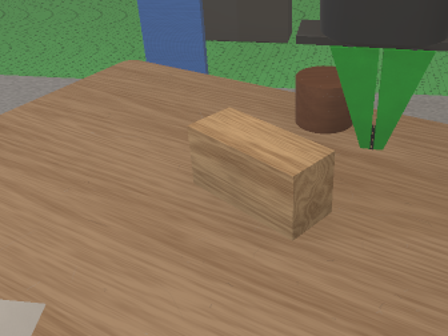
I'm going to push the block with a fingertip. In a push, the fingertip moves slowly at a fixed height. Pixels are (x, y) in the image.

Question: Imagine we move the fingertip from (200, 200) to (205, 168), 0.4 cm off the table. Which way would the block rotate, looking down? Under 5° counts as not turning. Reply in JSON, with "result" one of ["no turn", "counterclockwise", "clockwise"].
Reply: {"result": "clockwise"}
